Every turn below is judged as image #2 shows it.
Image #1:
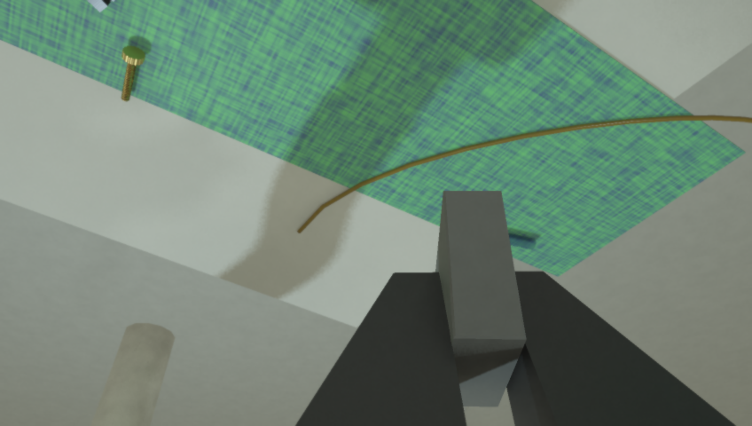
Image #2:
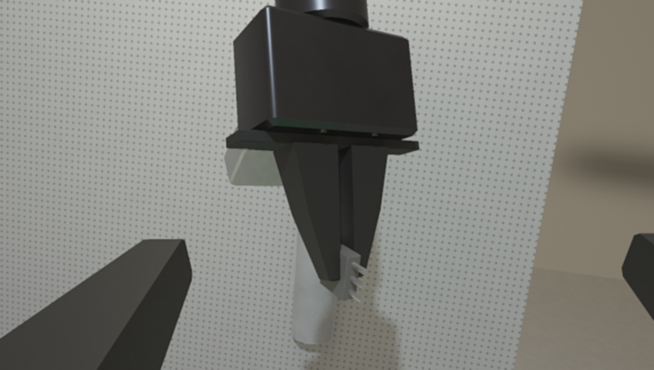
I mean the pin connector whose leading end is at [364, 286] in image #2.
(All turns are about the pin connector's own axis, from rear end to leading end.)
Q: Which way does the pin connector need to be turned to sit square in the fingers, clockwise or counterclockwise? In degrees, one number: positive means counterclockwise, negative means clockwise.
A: -2
